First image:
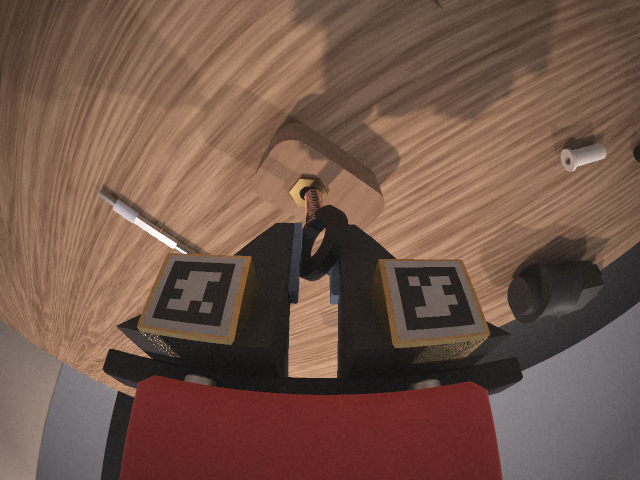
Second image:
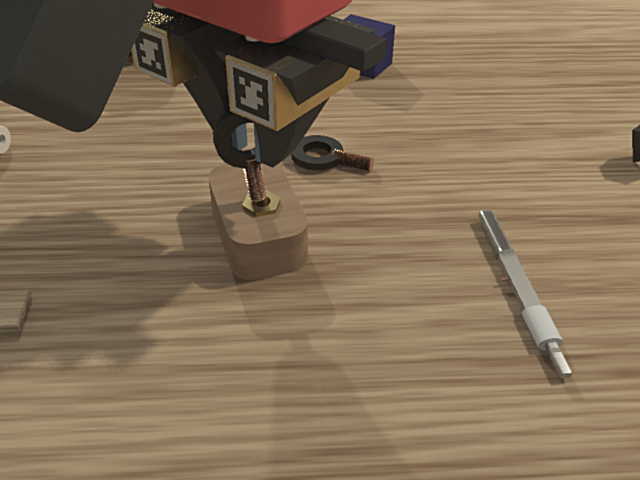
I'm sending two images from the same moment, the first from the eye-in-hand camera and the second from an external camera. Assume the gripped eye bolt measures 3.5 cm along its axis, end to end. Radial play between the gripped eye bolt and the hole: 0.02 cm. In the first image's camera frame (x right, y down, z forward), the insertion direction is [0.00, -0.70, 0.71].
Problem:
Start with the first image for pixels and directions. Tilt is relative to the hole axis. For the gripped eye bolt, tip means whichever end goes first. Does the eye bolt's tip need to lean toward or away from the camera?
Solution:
It needs to lean toward the camera.
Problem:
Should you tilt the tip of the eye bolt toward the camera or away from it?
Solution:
toward
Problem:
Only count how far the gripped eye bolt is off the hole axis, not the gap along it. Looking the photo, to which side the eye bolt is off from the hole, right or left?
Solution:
Right
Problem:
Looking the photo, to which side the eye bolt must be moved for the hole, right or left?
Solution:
Left
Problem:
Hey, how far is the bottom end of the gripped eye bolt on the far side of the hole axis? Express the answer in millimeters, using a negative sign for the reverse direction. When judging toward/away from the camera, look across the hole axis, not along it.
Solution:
-0.1
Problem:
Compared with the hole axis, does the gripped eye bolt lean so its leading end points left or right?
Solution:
Left
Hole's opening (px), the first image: [308, 193]
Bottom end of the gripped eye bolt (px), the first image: [313, 195]
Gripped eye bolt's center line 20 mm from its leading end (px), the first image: [316, 232]
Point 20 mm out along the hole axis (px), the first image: [306, 232]
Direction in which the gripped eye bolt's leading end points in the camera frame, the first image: [-0.07, -0.66, 0.75]
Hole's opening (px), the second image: [261, 201]
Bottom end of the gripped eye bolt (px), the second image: [257, 196]
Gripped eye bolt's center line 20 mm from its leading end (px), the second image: [248, 147]
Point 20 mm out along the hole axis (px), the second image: [258, 152]
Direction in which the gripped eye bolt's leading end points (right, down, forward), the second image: [0.08, 0.76, 0.65]
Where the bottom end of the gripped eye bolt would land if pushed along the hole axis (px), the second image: [257, 199]
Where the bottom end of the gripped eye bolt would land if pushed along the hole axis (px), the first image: [313, 193]
